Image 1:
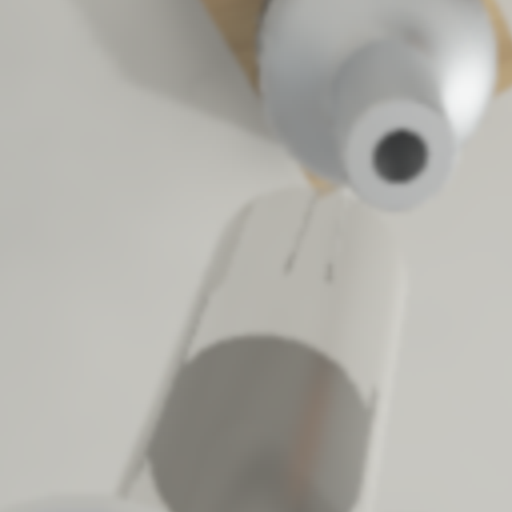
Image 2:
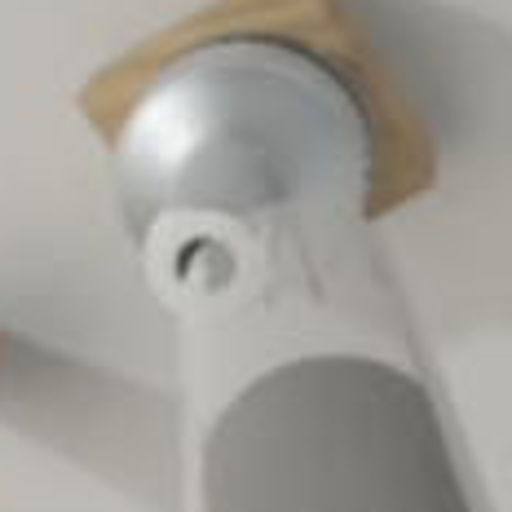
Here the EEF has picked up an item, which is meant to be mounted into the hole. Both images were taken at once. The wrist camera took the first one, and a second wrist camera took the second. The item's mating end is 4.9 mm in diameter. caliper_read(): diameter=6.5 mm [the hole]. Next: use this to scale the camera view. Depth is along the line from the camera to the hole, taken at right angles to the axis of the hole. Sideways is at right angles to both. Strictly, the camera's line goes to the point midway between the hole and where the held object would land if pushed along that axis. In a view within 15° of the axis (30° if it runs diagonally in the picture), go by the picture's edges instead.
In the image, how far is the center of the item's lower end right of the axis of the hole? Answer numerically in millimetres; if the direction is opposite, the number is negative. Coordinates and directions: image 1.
-8.7

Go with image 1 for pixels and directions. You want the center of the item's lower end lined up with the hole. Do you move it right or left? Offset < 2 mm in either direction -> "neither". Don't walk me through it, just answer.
Right

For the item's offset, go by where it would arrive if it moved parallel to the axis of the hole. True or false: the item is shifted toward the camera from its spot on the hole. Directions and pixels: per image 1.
False

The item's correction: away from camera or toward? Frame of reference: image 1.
Toward the camera.

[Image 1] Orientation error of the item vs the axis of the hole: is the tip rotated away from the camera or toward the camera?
Away

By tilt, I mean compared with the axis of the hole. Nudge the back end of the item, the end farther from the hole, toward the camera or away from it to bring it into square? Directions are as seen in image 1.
Away from it

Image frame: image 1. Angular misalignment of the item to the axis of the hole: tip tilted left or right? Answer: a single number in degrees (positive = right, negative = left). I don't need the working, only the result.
+9

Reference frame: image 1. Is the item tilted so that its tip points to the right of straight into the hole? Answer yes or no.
yes
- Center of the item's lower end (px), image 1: (329, 199)
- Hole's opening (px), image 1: (400, 156)
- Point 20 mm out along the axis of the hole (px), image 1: (420, 230)
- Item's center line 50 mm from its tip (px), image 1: (268, 417)
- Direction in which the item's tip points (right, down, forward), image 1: [0.17, -0.61, 0.77]
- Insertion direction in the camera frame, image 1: [0.00, -0.63, 0.78]
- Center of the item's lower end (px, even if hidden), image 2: (279, 224)
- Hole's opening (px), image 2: (204, 265)
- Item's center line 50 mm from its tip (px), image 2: (326, 457)
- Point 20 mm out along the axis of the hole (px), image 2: (172, 344)
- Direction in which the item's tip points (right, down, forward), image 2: [-0.16, -0.32, 0.93]
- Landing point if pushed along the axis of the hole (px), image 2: (279, 222)
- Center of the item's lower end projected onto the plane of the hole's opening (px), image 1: (329, 198)
